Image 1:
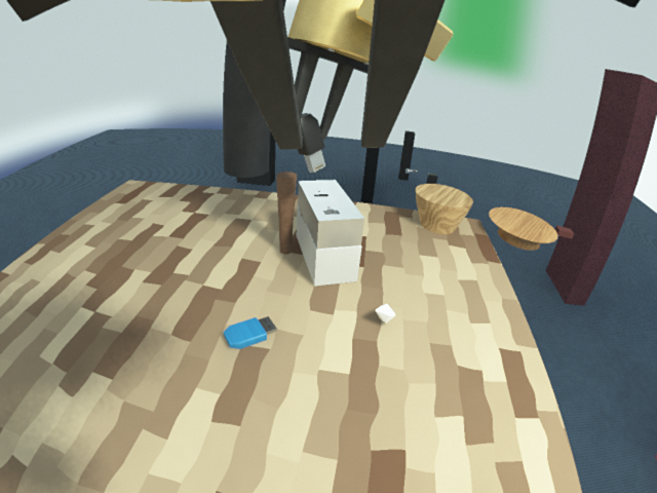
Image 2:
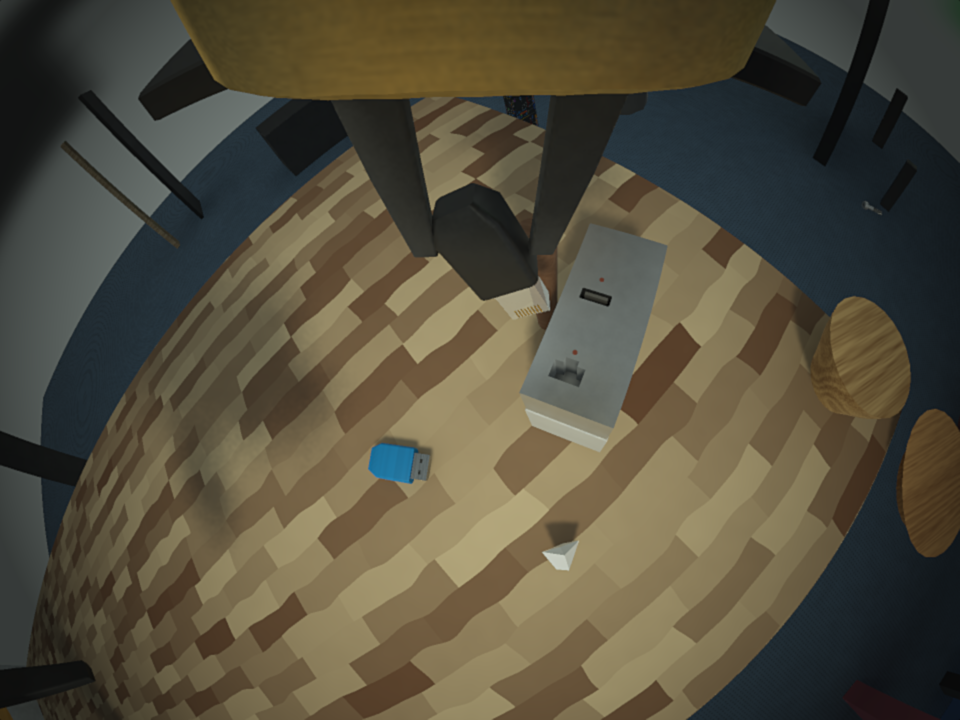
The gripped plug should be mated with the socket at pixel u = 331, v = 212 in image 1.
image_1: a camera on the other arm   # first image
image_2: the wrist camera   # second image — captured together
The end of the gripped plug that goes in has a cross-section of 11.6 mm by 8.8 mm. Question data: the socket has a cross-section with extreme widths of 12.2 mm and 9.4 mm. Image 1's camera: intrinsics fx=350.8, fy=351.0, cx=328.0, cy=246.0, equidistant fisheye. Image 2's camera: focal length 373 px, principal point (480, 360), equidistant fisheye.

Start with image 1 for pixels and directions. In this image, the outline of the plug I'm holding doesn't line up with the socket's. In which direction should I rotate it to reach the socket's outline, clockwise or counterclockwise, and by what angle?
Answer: Clockwise, 26°.
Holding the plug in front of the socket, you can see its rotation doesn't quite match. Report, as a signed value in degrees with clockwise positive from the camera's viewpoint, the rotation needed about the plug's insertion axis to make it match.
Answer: +26 degrees
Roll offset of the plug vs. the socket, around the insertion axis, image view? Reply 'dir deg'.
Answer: ccw 26
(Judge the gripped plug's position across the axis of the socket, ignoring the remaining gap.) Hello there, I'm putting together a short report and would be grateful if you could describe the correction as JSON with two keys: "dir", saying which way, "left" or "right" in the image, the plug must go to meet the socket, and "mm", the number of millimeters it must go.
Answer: {"dir": "right", "mm": 13}
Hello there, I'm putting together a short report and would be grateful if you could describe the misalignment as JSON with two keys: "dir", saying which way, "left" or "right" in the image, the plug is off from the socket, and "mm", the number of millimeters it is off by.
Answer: {"dir": "left", "mm": 13}
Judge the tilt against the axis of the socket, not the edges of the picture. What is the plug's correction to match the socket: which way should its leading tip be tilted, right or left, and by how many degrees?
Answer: Left, 18 degrees
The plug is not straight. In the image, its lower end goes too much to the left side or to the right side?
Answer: right
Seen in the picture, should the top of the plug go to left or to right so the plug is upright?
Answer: right
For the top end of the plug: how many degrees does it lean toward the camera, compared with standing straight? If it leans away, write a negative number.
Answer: +5°
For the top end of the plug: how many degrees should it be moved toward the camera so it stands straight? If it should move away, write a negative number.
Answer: -5°
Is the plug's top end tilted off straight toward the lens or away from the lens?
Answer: Toward the lens, 5 degrees.
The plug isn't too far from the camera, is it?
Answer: Yes, it is.
